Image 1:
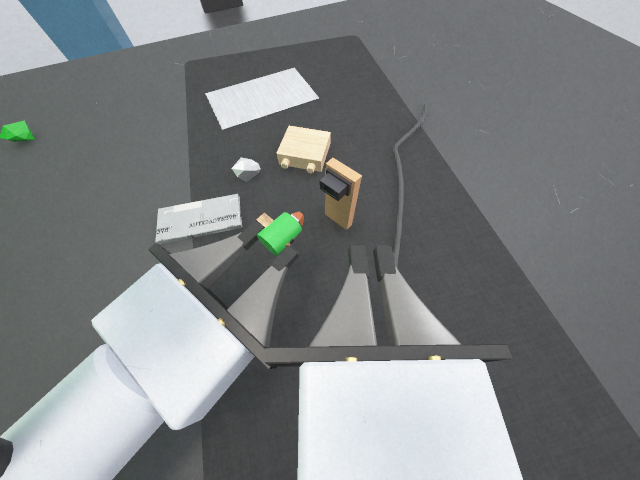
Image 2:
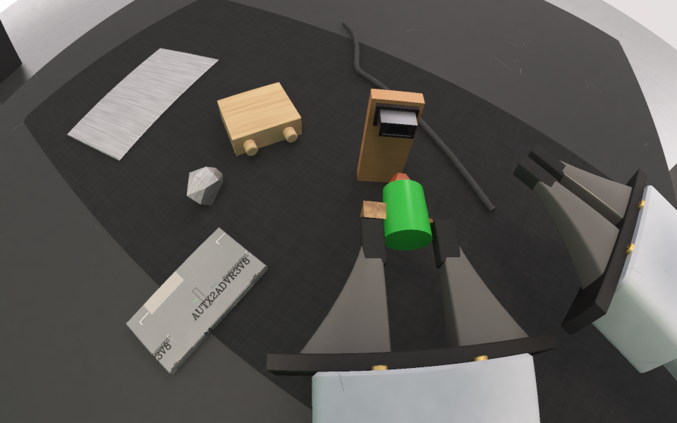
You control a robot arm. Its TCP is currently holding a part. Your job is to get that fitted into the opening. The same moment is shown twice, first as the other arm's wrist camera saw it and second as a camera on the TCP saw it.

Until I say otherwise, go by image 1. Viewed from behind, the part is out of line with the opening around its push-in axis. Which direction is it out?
Clockwise
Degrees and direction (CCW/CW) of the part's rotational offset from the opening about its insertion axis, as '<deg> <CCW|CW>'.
6 CW
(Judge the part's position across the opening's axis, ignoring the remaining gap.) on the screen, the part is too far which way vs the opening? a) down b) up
b
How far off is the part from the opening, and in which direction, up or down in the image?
2 mm up
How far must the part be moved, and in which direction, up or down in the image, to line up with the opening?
2 mm down
